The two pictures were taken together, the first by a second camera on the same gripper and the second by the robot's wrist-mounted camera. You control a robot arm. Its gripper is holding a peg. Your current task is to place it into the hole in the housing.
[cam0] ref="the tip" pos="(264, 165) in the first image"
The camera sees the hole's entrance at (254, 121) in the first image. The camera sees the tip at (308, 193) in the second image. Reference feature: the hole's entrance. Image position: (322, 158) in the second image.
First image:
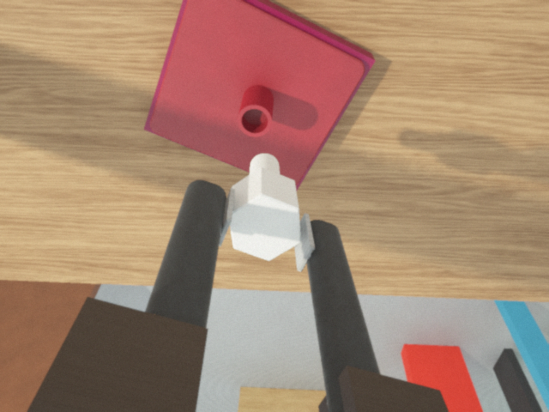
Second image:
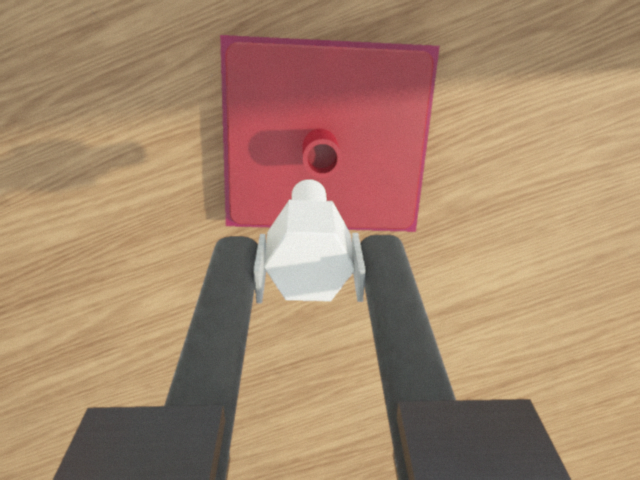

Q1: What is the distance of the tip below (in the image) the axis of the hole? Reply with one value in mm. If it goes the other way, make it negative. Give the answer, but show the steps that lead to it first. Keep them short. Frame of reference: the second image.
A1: Tip at (308, 193), hole at (322, 158)
Gap along the axis ≈ 44.8 mm
Pushed straight in, it lands at (307, 165)
Its miss has a component of 6.5 px down in the image
Scale that way ≈ 2.15 px/mm
Offset = 6.5 / 2.15 = 3.0 mm
Answer: 3.0
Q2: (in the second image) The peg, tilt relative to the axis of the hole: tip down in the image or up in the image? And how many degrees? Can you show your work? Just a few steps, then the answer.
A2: Tip at (308, 193)
50 mm back along its center line: (309, 266)
If it were straight, that would be at (311, 245)
The difference has a component of 20.9 px down in the image
At about 3.21 px/mm, that's 20.9 / 3.21 = 6.5 mm
Its back end leans asin(6.5 / 50) = 7° that way, so its tip points up in the image
Answer: up, 7 degrees
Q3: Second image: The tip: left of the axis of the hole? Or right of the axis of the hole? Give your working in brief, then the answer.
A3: Tip at (308, 193), hole at (322, 158)
Gap along the axis ≈ 44.8 mm
Pushed straight in, it lands at (307, 165)
Its miss has a component of 15.3 px left
Scale that way ≈ 2.18 px/mm
Offset = 15.3 / 2.18 = 7.0 mm
Answer: left
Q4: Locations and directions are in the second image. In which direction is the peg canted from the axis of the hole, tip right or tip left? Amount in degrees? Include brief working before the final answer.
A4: Tip at (308, 193)
50 mm back along its center line: (309, 266)
If it were straight, that would be at (311, 245)
The difference has a component of 2.1 px left
At about 3.52 px/mm, that's 2.1 / 3.52 = 0.6 mm
Its back end leans asin(0.6 / 50) = 1° that way, so its tip points right
Answer: right, 1 degree
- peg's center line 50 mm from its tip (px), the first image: (265, 227)
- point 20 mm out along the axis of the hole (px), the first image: (251, 139)
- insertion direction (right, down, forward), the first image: [0.04, -0.59, 0.80]
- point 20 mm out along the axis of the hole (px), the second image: (324, 169)
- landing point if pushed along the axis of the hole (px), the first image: (269, 121)
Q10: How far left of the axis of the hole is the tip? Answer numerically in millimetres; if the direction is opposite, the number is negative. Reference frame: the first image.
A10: -7.6
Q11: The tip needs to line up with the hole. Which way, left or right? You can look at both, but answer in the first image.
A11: left
